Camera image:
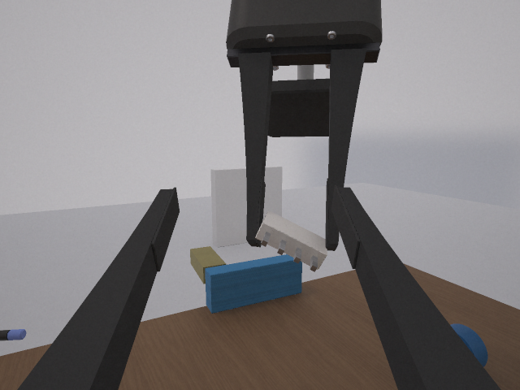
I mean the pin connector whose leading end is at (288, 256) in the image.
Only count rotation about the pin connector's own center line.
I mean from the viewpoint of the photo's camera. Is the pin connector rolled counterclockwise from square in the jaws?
no
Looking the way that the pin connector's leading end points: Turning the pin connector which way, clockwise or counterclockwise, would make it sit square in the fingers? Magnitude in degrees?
26.4° clockwise
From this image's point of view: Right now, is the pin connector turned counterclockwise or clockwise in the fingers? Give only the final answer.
clockwise
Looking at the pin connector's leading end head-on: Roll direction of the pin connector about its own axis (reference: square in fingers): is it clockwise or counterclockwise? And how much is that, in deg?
26.4° clockwise
